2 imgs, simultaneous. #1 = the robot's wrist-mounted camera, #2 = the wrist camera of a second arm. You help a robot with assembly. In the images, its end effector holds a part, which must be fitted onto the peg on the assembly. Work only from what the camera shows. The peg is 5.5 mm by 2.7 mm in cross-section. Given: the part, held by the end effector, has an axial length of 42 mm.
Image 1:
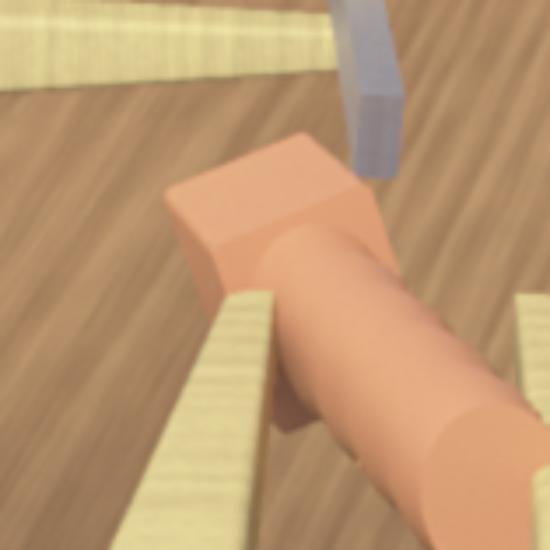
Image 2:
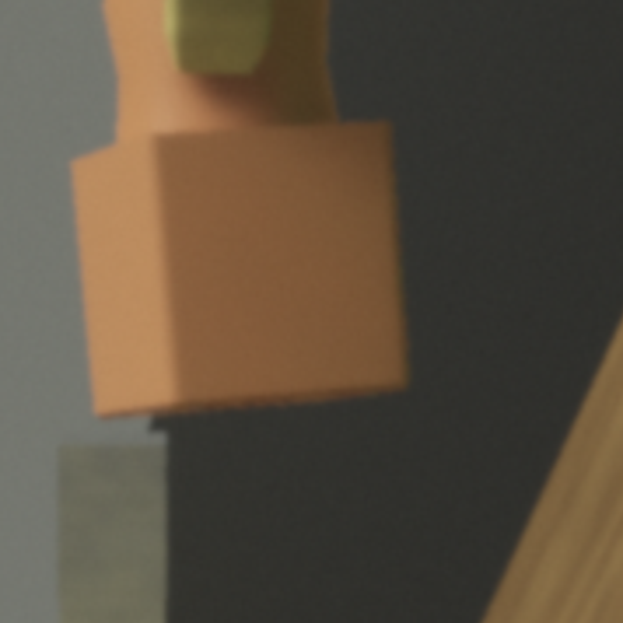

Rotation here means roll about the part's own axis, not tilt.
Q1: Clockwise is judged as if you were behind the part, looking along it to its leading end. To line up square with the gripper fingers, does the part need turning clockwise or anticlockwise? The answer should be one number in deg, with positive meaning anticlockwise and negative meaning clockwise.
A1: -19

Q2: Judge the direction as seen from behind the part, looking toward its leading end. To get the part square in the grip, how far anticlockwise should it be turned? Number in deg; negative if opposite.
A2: -19

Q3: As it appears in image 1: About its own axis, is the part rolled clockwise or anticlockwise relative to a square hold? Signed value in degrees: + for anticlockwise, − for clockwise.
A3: 19
